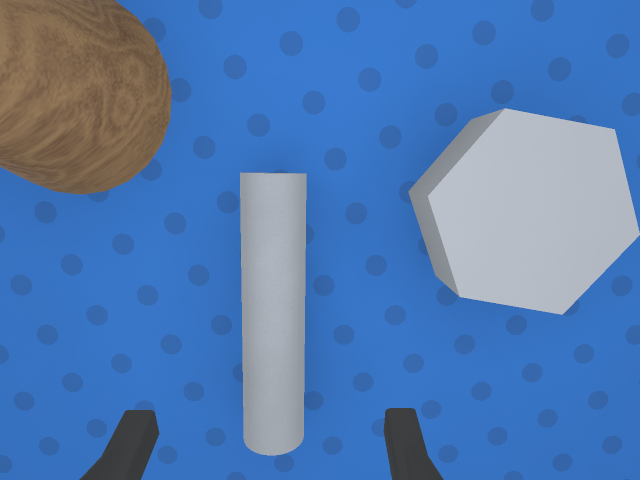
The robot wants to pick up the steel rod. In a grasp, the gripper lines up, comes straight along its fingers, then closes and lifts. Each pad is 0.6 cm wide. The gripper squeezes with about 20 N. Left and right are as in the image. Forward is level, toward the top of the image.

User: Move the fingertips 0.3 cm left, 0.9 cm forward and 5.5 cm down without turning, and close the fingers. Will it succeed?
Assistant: Yes.

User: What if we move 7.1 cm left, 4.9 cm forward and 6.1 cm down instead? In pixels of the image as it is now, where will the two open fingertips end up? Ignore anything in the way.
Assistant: (23, 214) and (179, 214)

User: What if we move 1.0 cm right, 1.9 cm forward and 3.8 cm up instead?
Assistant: (131, 447) and (480, 445)

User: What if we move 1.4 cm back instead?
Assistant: (161, 470) and (382, 469)

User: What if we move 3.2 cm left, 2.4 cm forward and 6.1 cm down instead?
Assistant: (129, 277) and (281, 277)
